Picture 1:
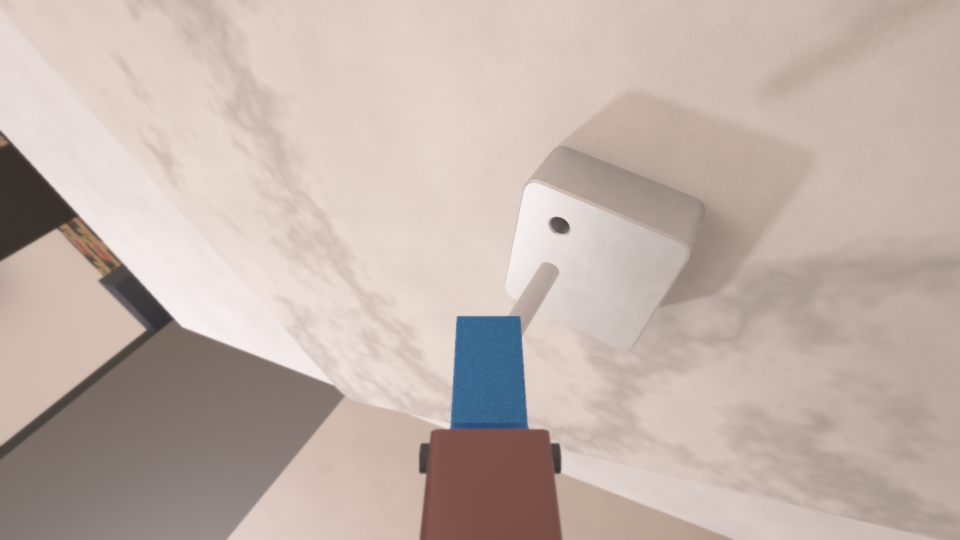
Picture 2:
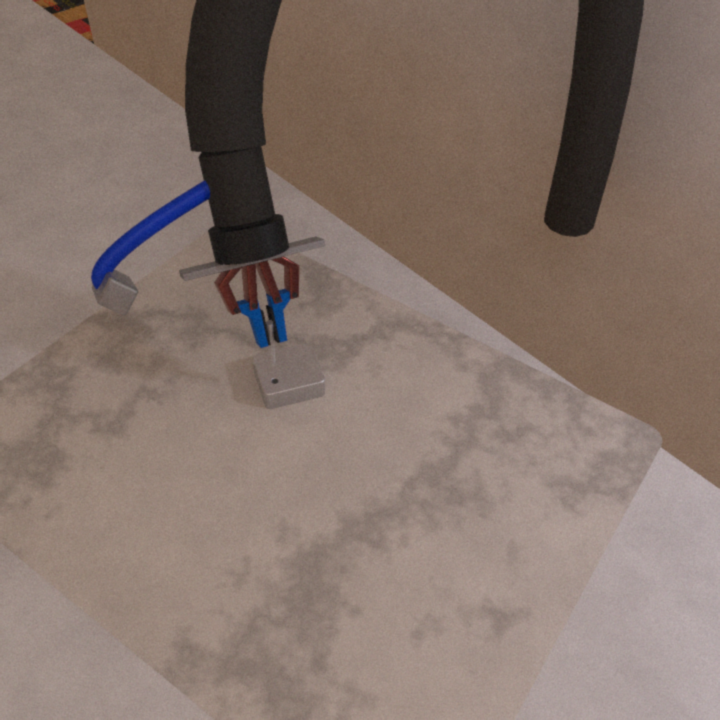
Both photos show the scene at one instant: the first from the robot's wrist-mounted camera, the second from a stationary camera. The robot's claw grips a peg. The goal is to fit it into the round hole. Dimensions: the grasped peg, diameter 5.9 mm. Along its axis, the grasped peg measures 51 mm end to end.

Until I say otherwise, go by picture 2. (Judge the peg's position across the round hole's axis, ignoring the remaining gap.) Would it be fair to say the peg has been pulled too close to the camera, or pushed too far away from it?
pushed
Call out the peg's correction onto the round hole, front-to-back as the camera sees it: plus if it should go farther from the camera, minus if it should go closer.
-4.6 mm
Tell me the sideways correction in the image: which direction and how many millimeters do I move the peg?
Right, 1.2 mm
